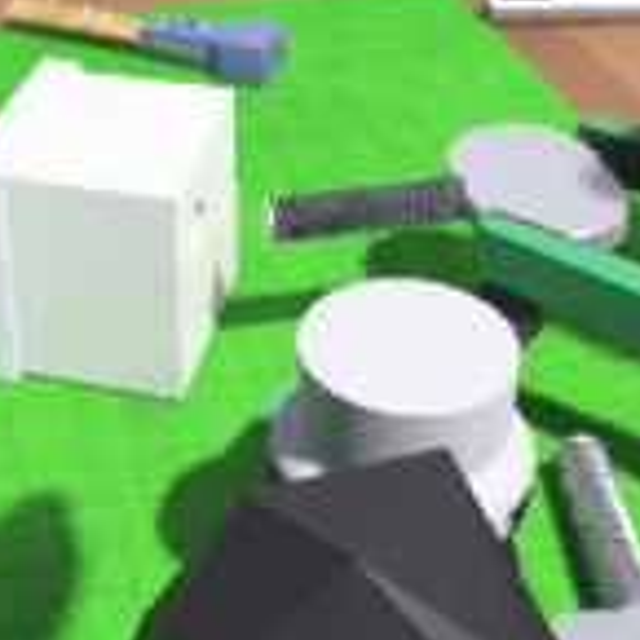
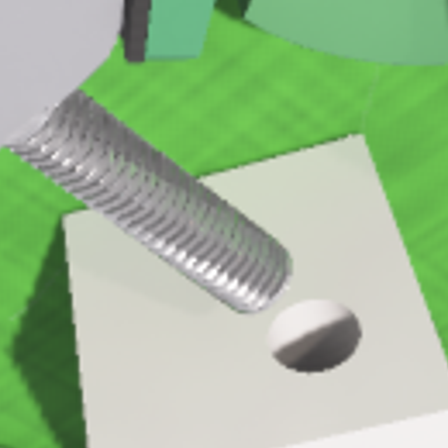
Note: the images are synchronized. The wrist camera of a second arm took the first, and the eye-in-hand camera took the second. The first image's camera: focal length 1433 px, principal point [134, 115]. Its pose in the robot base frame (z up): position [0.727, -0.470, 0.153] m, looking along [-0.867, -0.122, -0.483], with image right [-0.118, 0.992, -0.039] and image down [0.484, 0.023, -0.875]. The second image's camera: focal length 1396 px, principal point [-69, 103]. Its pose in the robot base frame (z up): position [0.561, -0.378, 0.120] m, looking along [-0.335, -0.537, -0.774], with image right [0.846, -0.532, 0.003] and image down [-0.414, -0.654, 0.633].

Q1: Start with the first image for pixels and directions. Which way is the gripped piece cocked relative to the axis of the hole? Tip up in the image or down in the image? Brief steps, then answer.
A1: Tip at [266, 222]
50 mm back along its center line: [571, 184]
If it were straight, that would be at [597, 268]
The difference has a component of 83.5 px up in the image
At about 6.48 px/mm, that's 83.5 / 6.48 = 12.9 mm
Its rear end leans asin(12.9 / 50) = 15° that way, so its tip points down in the image
So: Down

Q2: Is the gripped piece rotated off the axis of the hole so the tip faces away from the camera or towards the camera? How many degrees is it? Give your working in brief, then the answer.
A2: If it were straight, the gripped piece would be seen about 79° from end-on
It's seen about 100° from end-on
Its rear end leans 100 - 79 = 21° away from the camera, so its tip points towards the camera
So: Towards, 21°

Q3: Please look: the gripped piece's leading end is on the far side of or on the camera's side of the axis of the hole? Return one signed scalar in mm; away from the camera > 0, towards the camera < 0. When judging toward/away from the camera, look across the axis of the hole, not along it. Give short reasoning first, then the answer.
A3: The first image: tip at [266, 222], hole at [197, 226]
The second image: tip at [260, 279], hole at [313, 335]
Let g be the gap along the axis, d the offset away from the first image's camera, and s the offset downward in the first image
s ≈ -2.3 mm
In the first image it looks 10.7 mm out along the axis: 0.97 g + 0.23 d = 10.7
In the second image it looks -3.1 mm across the axis (right is positive): -0.81 d + 0.58 s = -3.1
Solving: g = 10.5 mm, d = 2.2 mm
So: 2.2

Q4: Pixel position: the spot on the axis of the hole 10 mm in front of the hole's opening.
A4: [258, 235]

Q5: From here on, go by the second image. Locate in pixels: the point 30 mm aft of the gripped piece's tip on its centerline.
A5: [42, 117]

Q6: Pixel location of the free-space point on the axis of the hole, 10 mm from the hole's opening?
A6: [292, 269]

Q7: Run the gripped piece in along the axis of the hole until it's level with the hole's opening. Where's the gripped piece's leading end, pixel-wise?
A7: [284, 347]

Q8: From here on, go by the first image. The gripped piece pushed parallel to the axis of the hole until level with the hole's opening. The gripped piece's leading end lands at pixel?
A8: [202, 213]
